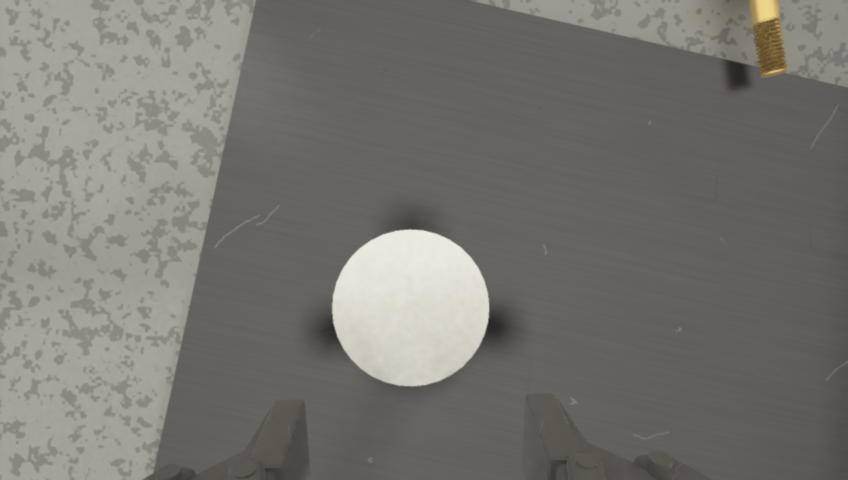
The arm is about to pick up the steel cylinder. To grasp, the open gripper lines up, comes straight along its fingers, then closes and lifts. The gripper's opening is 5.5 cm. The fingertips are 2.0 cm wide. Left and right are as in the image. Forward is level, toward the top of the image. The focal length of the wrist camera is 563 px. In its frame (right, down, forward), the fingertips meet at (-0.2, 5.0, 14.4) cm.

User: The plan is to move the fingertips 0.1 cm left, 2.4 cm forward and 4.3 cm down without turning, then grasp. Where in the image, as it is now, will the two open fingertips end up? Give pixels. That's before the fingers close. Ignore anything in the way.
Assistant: (330, 319) and (495, 315)

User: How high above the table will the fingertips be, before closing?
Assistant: 4.9 cm

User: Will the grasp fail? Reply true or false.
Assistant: false

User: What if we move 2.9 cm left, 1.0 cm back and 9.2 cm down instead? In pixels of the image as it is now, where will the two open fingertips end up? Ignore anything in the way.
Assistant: (279, 383) and (411, 380)
